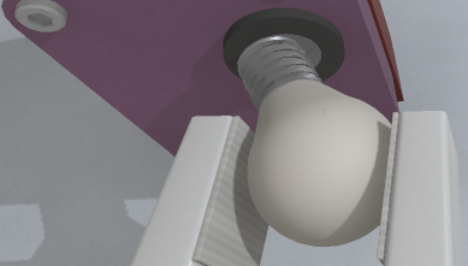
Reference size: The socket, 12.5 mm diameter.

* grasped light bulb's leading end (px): (270, 59)
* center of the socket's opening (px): (286, 56)
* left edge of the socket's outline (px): (250, 57)
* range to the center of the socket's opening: 10.7 cm
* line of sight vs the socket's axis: 50.5°
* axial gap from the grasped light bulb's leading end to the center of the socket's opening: 1.9 mm
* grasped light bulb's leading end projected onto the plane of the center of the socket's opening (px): (269, 51)
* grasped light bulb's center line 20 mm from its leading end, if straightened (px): (275, 155)
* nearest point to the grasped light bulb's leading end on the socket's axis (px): (287, 64)

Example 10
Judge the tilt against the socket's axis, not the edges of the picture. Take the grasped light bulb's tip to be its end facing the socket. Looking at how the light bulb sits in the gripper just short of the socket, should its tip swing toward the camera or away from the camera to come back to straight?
Its tip should swing 6.7° toward the camera.

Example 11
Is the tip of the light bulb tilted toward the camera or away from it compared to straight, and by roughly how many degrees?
Away from the camera, 6.7°

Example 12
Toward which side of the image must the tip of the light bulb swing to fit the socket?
Right

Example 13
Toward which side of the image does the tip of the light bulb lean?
Left

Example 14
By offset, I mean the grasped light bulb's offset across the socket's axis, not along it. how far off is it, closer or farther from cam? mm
closer, 1.6 mm
